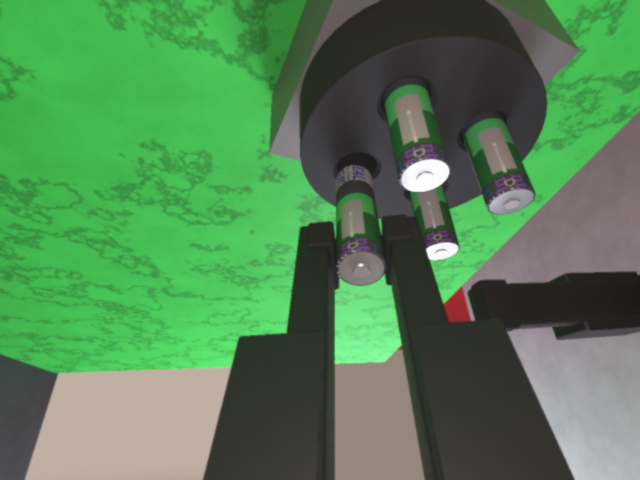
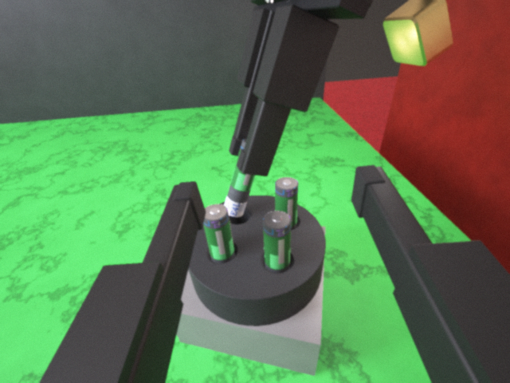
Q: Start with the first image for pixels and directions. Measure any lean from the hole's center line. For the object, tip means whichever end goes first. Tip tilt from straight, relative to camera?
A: 21° away from the camera.
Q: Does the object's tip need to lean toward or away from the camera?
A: It needs to lean toward the camera.
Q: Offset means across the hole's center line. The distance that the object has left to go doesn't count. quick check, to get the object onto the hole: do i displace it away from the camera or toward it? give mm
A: toward the camera, 3.7 mm
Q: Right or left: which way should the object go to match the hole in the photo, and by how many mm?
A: Right, 2.3 mm
